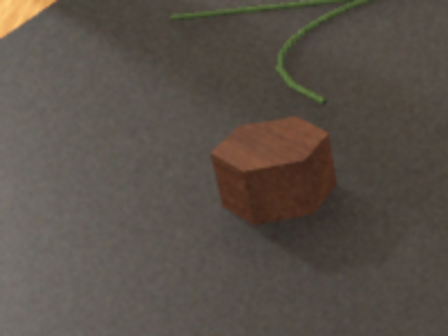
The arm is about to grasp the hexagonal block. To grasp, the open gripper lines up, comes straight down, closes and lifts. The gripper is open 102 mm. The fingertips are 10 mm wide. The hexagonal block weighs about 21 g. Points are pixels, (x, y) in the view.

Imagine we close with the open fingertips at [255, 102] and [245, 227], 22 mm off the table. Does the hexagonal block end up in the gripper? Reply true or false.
true
